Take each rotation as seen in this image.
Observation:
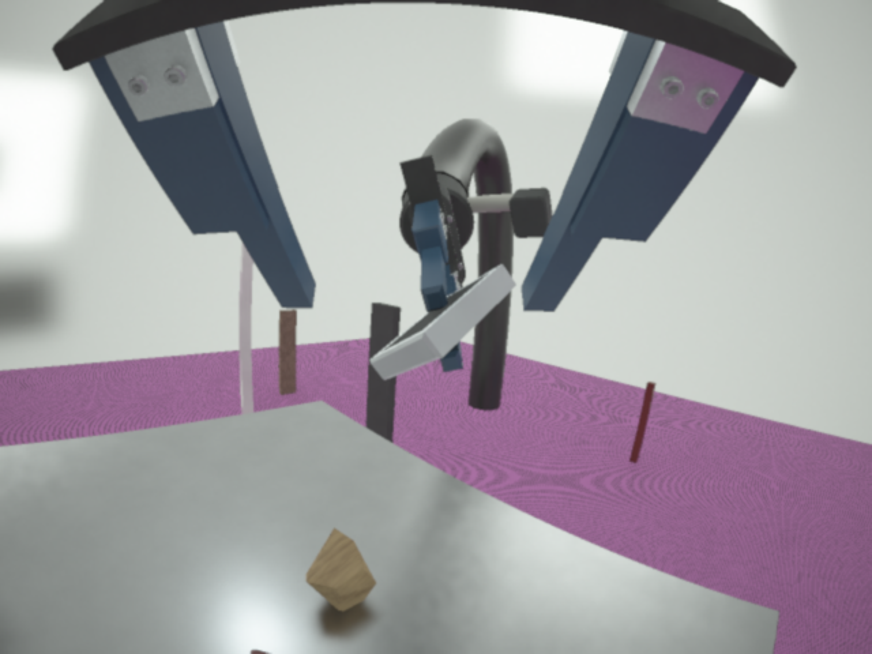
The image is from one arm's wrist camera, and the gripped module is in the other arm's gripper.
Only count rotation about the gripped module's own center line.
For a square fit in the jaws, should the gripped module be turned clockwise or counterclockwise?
clockwise
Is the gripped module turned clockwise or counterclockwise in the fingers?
counterclockwise
